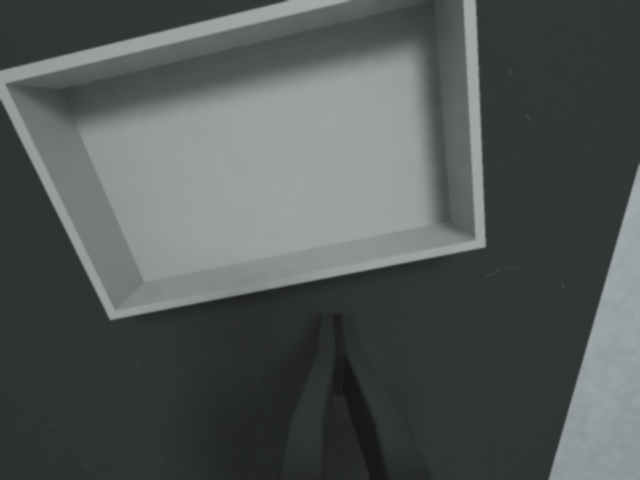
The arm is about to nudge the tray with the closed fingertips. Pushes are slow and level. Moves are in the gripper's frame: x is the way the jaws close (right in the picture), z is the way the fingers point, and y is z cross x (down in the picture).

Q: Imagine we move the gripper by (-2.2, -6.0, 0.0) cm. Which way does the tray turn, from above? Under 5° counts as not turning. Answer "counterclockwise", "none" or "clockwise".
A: none

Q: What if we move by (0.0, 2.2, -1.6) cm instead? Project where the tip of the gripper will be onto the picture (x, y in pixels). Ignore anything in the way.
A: (335, 389)
